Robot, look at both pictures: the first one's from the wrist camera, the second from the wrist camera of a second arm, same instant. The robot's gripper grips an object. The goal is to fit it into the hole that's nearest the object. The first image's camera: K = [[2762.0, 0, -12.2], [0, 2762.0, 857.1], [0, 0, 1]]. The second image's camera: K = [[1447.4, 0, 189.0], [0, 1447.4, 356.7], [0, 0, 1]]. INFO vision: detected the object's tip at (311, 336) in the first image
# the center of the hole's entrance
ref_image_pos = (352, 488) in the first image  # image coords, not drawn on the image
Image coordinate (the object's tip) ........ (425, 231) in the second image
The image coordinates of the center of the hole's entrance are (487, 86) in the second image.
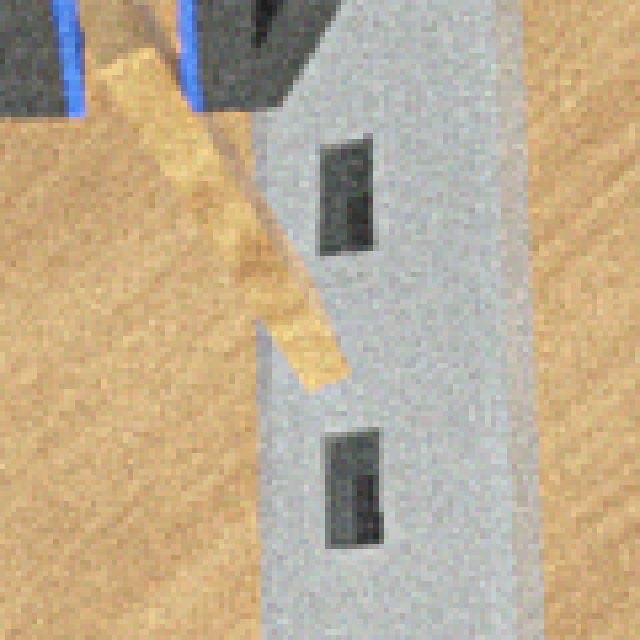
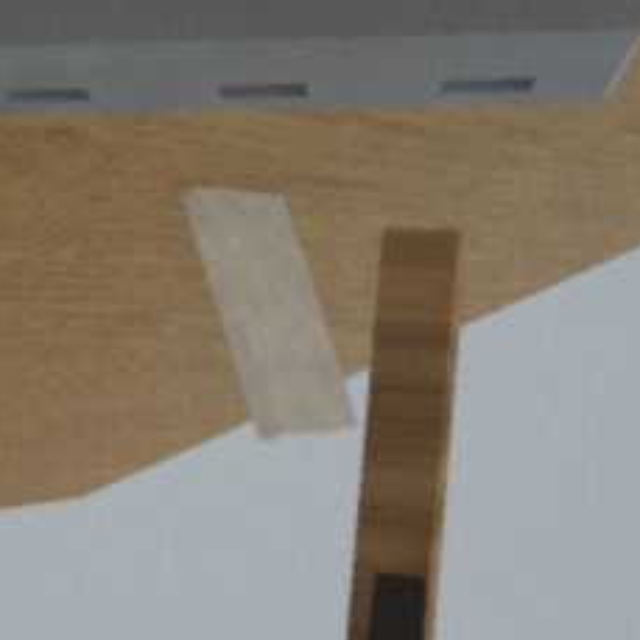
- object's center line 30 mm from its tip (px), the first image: (163, 98)
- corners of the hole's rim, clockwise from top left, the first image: (322, 432), (379, 426), (383, 544), (325, 550)
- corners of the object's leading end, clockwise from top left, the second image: (382, 227), (459, 228), (467, 235), (392, 233)
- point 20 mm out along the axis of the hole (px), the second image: (490, 301)
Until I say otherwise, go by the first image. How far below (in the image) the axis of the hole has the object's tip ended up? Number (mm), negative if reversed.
-6
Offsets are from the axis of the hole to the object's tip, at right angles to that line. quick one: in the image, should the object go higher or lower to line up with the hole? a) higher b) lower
b
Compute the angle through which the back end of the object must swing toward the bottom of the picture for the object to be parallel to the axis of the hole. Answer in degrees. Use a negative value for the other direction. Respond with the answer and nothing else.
5
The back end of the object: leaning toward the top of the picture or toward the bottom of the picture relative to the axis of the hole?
up
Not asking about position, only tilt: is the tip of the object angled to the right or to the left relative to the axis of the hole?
right
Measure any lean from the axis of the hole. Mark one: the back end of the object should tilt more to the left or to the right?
right
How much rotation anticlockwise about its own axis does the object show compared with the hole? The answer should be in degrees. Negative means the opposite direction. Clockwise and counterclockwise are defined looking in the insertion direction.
20
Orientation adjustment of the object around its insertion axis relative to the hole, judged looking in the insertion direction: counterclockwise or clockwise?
clockwise
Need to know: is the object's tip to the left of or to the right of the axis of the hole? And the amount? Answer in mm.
0 mm
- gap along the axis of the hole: 14 mm
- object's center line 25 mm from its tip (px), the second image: (401, 506)
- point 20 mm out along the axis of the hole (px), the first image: (285, 393)
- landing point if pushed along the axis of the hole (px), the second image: (423, 86)
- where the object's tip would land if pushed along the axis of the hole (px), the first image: (355, 404)
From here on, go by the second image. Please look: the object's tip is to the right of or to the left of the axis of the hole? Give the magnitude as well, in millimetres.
left, 6 mm
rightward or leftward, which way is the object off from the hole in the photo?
leftward
